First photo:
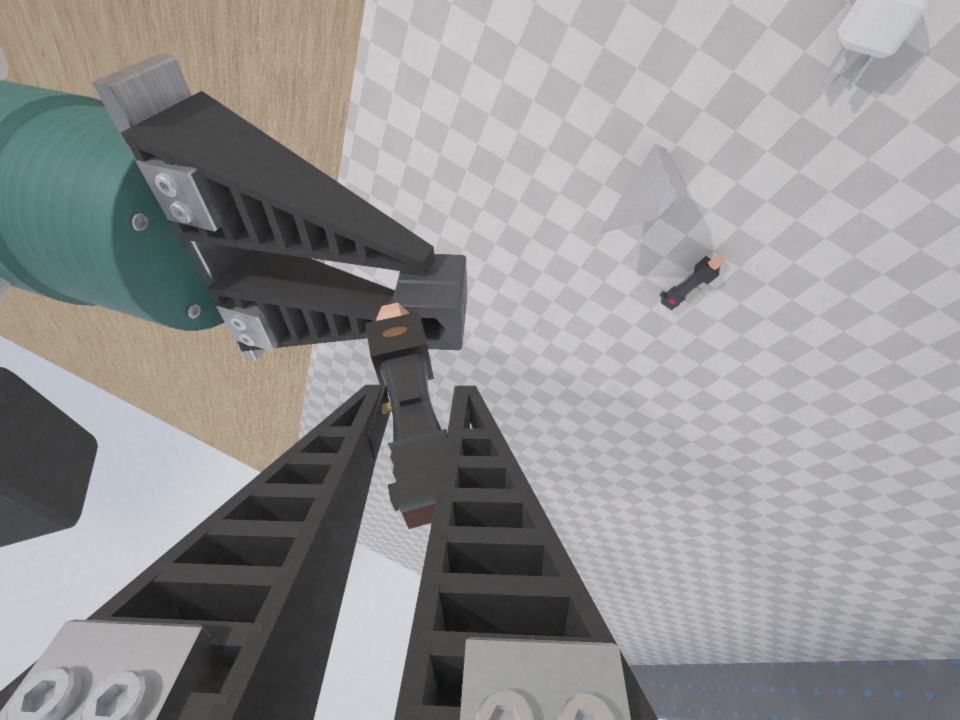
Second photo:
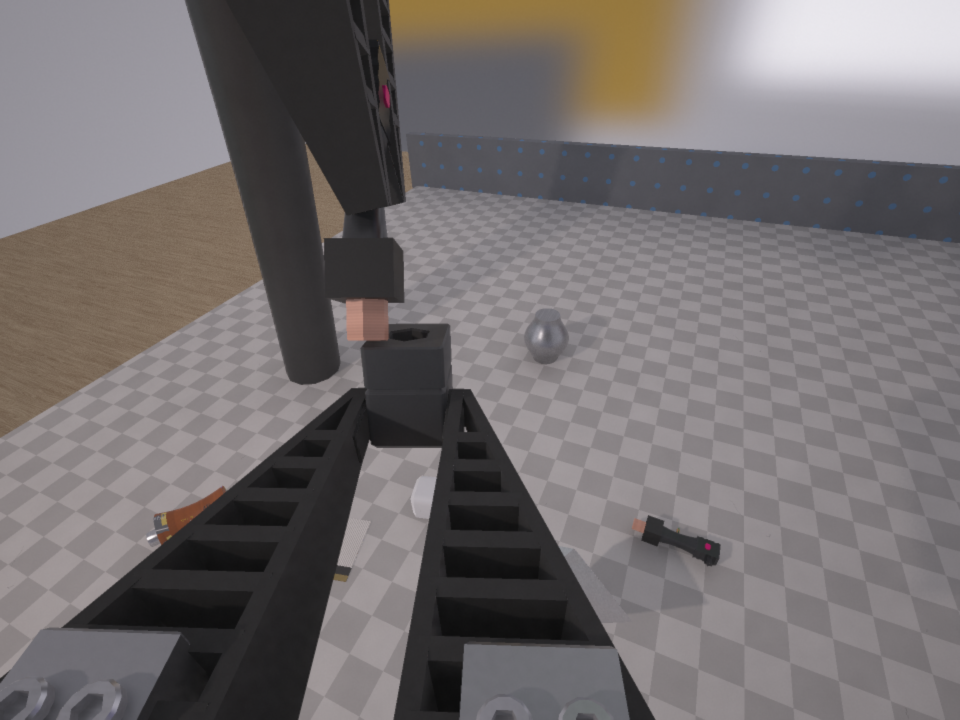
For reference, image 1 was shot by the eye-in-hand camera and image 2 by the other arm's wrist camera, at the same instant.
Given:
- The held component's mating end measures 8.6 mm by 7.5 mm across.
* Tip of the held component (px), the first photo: (392, 314)
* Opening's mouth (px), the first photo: (427, 329)
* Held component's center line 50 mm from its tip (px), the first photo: (428, 484)
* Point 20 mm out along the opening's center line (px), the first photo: (418, 386)
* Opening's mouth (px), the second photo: (408, 334)
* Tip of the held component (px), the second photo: (368, 340)
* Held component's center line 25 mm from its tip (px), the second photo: (365, 216)
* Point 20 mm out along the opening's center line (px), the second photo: (401, 241)
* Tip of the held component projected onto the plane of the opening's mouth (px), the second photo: (368, 346)
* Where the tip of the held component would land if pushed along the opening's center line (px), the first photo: (393, 310)

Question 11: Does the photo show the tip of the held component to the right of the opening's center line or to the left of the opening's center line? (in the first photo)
Left

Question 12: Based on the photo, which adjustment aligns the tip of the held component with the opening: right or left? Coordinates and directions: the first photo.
Right

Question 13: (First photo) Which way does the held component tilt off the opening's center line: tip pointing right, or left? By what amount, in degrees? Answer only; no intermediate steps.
Left, 17°

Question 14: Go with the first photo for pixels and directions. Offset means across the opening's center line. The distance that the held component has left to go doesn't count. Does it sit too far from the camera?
No.

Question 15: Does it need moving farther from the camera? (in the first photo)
Yes.

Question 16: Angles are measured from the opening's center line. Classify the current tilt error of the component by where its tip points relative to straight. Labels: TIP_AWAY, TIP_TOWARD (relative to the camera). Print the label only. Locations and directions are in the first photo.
TIP_AWAY

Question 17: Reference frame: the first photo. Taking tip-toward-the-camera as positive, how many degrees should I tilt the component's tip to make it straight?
5 degrees

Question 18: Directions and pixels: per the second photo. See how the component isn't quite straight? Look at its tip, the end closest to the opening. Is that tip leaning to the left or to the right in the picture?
Left

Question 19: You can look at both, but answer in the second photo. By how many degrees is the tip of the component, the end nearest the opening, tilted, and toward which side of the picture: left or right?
4° to the left
